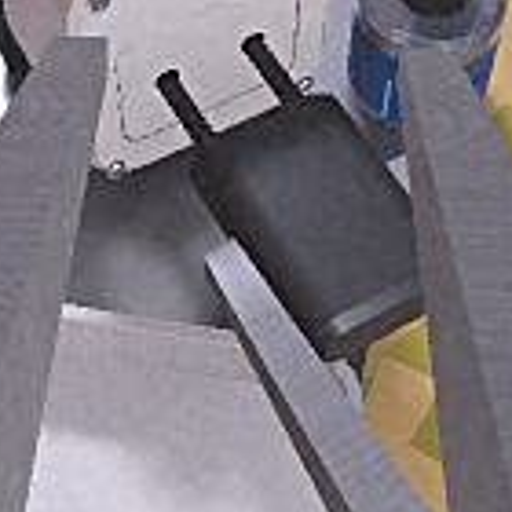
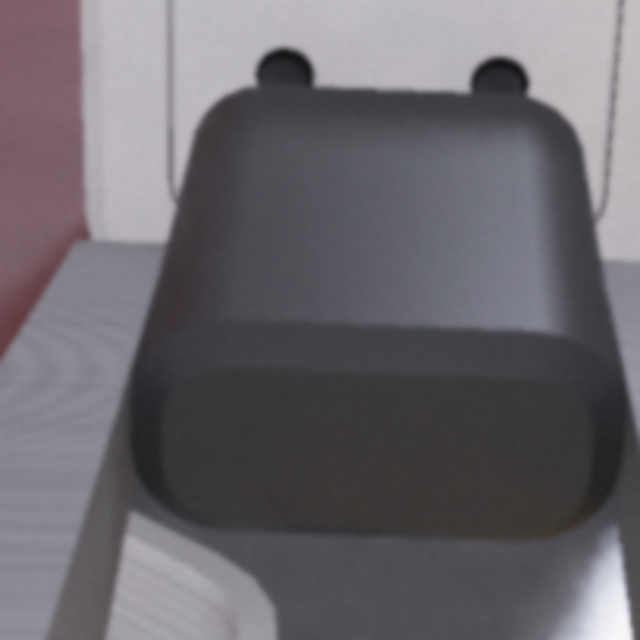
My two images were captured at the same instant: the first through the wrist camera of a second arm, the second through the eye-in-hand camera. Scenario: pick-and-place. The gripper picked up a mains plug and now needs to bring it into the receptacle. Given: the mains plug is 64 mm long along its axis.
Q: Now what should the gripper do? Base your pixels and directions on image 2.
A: It's lined up and straight, so slide it straight in.
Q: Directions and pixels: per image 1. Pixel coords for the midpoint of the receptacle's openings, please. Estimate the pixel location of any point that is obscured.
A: (210, 60)
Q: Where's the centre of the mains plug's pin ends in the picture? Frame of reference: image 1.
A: (210, 63)
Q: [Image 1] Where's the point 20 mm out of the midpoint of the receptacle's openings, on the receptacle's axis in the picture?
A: (261, 134)
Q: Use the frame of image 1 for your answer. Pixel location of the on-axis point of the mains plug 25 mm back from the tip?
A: (275, 156)
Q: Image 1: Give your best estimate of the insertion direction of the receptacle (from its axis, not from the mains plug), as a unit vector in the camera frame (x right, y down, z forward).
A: [-0.51, -0.68, 0.52]
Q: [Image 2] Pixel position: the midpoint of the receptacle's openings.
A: (392, 79)
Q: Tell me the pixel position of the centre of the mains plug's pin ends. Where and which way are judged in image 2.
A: (391, 84)
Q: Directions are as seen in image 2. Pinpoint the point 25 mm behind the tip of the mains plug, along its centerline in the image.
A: (386, 198)
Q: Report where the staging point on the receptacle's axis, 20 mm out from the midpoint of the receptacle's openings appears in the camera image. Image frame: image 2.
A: (388, 168)
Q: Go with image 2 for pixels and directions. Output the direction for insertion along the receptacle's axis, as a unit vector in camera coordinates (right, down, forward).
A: [-0.01, -0.42, 0.91]
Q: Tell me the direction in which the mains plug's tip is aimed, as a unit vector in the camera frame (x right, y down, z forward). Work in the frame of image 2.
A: [-0.01, -0.42, 0.91]
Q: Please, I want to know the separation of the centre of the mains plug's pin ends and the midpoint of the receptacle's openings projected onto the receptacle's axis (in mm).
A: 0.2
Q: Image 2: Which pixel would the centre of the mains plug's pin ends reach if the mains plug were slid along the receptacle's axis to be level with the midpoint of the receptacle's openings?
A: (391, 83)
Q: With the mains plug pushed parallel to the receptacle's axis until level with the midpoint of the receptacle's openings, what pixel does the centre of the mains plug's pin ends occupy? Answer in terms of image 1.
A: (209, 62)
